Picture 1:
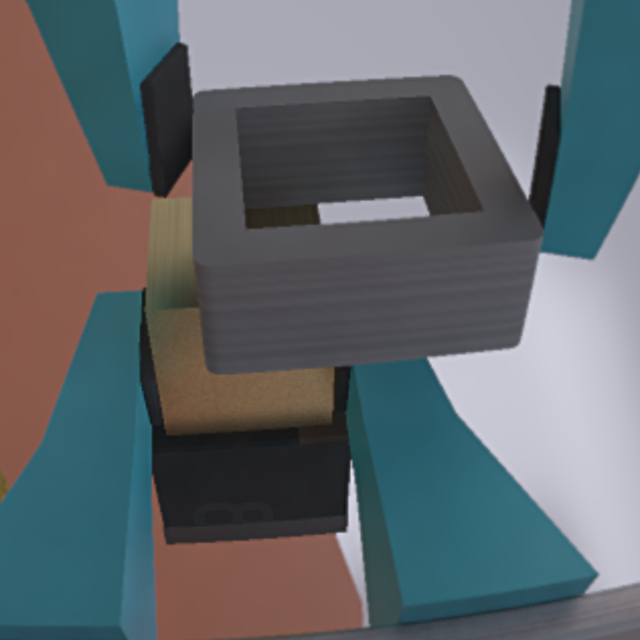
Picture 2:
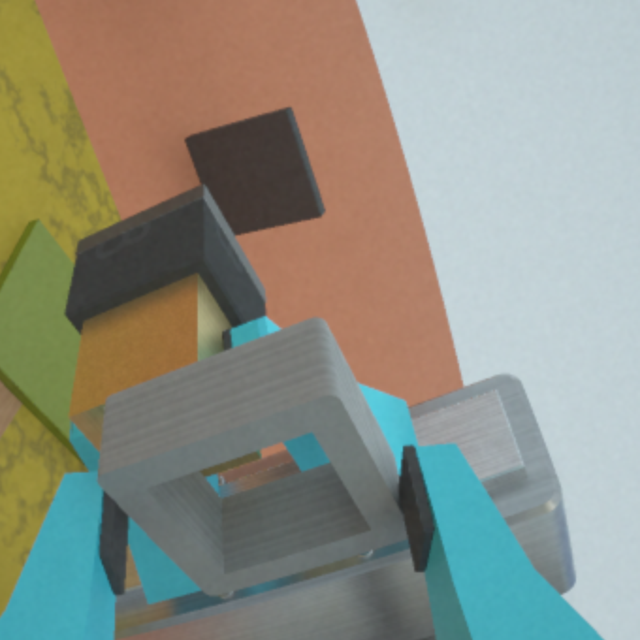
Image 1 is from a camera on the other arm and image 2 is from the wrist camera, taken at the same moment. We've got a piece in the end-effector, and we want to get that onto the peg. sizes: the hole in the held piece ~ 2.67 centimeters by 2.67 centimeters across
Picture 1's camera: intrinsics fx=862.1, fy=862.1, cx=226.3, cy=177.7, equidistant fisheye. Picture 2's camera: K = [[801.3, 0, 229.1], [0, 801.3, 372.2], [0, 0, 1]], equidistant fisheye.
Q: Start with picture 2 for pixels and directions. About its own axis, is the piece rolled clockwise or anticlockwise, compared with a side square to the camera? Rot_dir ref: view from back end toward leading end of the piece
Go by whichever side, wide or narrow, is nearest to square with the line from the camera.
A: anticlockwise

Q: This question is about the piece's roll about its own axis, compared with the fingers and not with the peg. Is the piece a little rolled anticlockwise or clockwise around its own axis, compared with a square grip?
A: anticlockwise

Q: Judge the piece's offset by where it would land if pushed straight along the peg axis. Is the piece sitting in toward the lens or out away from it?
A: in

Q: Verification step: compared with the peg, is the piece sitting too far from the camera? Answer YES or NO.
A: NO

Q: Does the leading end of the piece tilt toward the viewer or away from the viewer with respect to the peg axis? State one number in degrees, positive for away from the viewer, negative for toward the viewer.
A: 0
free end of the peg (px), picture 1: [236, 244]
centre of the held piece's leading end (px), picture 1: [346, 261]
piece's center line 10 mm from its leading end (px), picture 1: [348, 200]
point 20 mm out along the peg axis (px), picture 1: [227, 119]
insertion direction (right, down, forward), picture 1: [0.06, 0.83, 0.56]
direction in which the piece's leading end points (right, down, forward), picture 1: [0.06, 0.83, 0.56]
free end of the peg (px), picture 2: [167, 438]
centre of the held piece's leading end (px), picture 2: [257, 431]
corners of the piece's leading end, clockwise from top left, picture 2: [101, 397], [321, 312], [397, 461], [208, 523]
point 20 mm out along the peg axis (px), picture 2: [164, 534]
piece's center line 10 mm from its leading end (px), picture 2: [261, 477]
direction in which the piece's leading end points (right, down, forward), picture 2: [-0.03, -0.68, 0.73]
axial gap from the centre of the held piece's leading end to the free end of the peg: 0.1 mm
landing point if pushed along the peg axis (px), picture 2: [257, 431]
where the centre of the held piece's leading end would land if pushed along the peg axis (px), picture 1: [346, 262]
